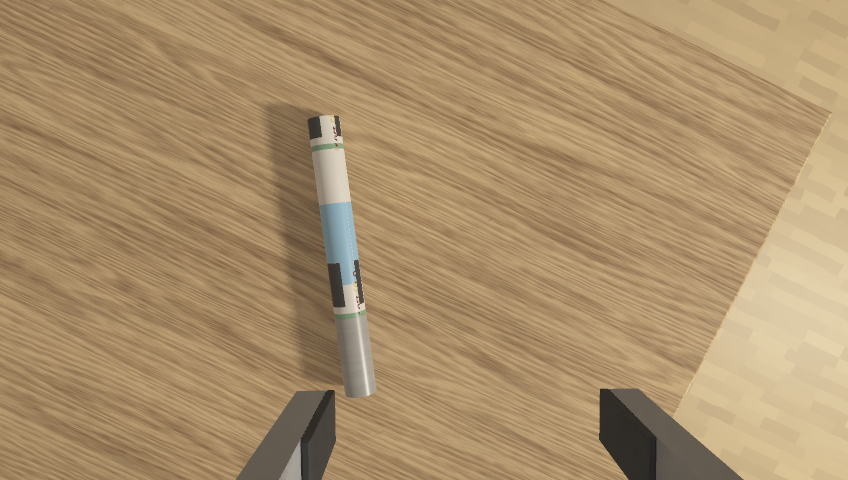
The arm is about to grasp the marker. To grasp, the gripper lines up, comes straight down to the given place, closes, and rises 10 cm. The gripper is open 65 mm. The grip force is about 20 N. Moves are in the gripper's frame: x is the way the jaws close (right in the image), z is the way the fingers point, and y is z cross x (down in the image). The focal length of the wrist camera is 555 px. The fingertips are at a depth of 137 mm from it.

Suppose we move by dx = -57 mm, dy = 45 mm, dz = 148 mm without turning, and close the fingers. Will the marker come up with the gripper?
Yes.
